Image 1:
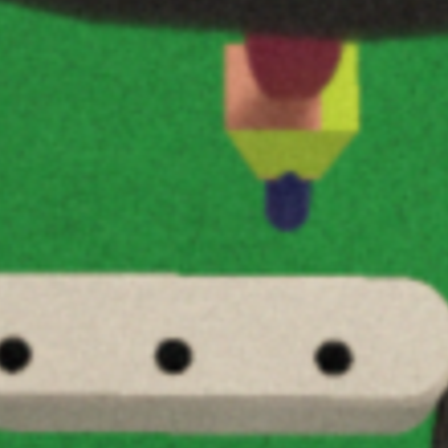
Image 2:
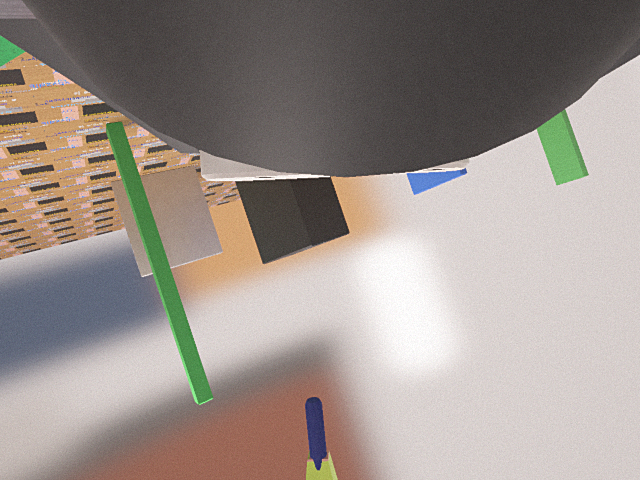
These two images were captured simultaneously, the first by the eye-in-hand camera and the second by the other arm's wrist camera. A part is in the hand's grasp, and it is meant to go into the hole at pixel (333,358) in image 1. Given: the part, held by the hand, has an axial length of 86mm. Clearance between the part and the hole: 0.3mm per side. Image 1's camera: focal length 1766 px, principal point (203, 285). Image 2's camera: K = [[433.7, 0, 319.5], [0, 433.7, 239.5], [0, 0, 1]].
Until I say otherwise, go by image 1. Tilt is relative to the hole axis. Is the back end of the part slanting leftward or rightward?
It slants leftward.
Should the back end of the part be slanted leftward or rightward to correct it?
It should be slanted rightward.
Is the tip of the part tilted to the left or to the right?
The tip is tilted to the right.
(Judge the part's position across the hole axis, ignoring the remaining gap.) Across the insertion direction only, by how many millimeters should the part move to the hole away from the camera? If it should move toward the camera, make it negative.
+3.2 mm
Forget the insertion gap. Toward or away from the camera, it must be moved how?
Away from the camera
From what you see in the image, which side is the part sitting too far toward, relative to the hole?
The left
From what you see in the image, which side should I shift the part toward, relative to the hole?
The right
